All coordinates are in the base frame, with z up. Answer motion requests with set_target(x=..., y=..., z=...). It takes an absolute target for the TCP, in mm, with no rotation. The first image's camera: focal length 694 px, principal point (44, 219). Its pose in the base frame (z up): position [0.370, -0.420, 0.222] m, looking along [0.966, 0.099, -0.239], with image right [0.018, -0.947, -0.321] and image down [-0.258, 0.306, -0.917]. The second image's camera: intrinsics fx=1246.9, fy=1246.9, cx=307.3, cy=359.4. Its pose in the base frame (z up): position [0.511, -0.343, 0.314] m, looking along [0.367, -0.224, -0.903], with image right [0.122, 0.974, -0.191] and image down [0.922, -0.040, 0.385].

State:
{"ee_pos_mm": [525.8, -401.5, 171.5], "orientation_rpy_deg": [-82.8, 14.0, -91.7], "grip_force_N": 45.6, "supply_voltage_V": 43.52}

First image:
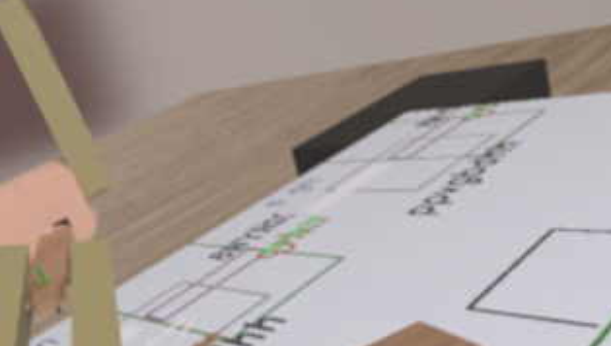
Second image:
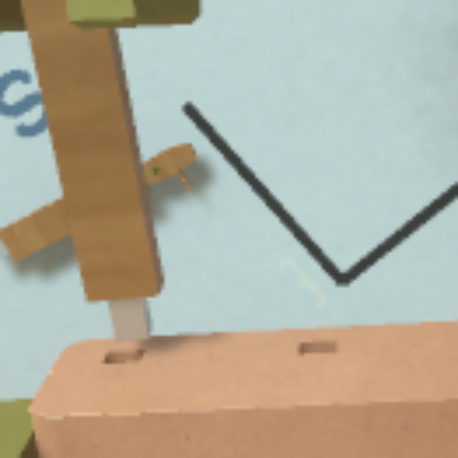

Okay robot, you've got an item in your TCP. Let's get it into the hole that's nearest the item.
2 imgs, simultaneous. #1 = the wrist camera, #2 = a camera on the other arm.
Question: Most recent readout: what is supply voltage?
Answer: 43.52 V
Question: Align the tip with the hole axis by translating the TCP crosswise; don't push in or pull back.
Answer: set_target(x=525.7, y=-403.1, z=172.5)
